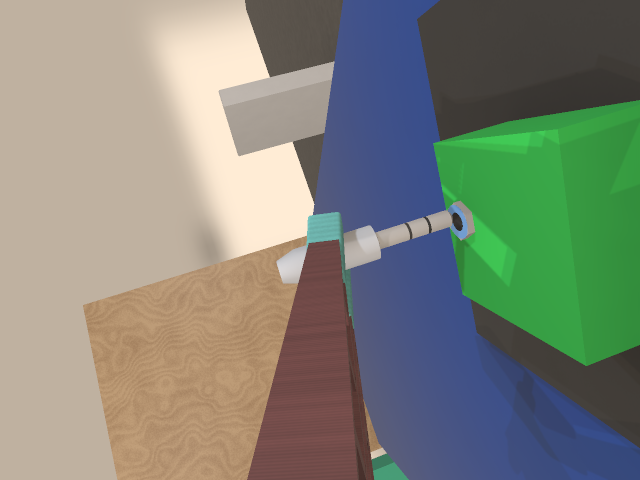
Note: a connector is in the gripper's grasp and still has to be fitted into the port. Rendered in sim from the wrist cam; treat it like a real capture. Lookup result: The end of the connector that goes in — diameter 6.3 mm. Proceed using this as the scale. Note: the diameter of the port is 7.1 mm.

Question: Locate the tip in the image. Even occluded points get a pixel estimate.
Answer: (450, 217)

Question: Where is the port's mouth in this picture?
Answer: (457, 221)

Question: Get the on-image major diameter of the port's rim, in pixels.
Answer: 19 px

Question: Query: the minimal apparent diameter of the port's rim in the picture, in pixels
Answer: 9 px

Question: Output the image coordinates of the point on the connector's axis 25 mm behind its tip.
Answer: (387, 237)

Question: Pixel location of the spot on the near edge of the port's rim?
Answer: (461, 220)

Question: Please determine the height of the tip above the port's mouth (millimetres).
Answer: 2 mm

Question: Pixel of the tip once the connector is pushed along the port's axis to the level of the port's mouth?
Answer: (453, 216)

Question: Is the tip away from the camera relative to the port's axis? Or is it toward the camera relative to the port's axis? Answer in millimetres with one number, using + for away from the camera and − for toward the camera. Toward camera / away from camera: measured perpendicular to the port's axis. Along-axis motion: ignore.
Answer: 1

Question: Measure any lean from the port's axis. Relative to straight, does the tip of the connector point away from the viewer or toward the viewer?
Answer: toward

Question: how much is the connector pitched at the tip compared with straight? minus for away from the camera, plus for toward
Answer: +2°

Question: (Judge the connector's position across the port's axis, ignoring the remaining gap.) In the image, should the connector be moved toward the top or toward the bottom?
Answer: Bottom

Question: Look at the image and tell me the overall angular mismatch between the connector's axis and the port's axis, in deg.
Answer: 2 degrees
